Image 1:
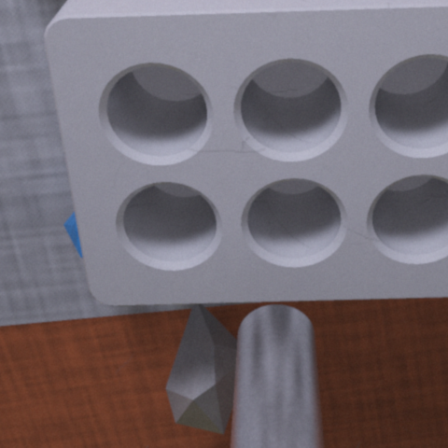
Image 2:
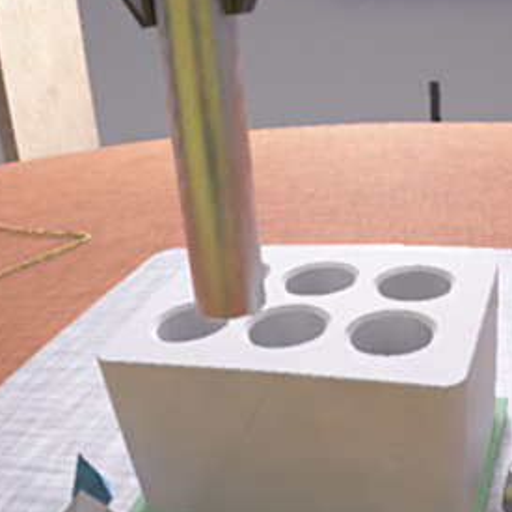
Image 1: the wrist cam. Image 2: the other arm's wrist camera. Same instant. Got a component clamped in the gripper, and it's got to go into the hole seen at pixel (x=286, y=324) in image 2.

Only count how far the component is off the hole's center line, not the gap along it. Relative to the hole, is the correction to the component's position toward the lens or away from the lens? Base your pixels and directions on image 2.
Away from the lens
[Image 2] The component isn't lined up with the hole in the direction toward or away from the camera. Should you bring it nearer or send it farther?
Farther
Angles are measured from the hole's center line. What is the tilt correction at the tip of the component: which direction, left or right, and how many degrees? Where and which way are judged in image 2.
Right, 3°
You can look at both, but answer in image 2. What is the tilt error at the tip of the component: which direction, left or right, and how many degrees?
Left, 3°
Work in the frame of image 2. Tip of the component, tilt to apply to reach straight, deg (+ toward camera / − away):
-5°
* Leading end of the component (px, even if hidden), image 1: (276, 334)
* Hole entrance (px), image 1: (294, 224)
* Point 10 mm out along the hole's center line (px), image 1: (295, 254)
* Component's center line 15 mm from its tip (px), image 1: (276, 387)
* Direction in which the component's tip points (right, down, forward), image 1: [-0.01, -0.36, 0.93]
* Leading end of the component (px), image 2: (231, 308)
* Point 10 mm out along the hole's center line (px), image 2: (280, 286)
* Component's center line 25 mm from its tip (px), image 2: (217, 193)
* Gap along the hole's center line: 13 mm
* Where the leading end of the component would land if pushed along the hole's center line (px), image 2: (242, 361)
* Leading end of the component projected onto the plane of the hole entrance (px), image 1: (276, 290)
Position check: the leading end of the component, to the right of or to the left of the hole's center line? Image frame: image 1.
Left
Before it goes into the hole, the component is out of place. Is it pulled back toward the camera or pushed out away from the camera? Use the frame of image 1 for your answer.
Pushed out
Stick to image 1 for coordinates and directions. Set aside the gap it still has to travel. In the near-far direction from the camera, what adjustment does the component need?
Move it nearer the camera.
